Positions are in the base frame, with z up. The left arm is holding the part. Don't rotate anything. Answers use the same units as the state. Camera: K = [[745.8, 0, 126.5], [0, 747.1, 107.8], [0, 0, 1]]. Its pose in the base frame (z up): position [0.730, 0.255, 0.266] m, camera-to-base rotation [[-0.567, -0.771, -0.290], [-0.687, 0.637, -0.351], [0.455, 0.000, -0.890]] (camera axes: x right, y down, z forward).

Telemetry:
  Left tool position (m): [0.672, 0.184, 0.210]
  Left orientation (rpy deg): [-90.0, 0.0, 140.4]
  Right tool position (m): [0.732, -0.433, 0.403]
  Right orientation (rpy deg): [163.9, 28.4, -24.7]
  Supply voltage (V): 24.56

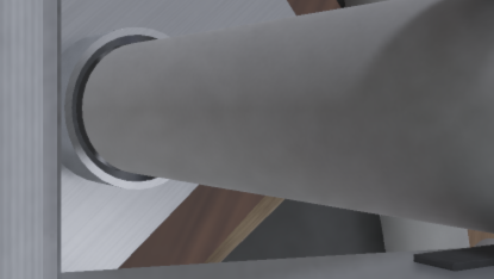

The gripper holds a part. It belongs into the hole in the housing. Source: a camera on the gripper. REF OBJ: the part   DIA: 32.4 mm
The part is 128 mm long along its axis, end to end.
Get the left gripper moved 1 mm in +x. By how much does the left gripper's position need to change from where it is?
[0.001, 0.000, 0.000]
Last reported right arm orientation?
[163.9, 28.4, -24.7]
